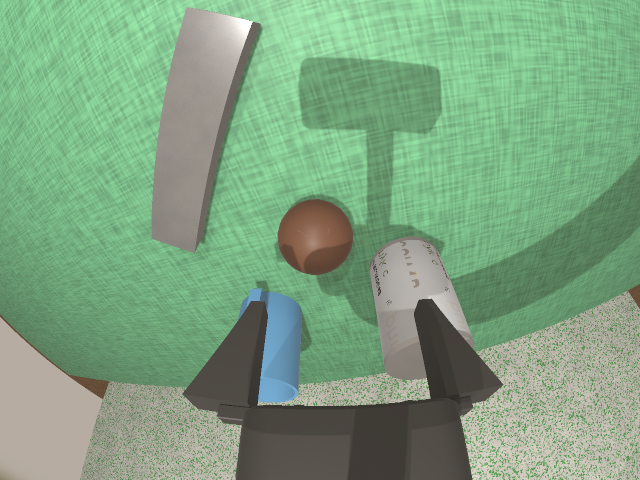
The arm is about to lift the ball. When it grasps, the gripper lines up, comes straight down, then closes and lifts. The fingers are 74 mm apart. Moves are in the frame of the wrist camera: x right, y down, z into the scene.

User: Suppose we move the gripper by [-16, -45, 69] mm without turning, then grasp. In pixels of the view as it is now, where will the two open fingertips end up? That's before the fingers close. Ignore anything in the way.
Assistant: [261, 223] and [364, 222]

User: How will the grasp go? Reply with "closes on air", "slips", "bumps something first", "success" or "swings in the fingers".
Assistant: slips
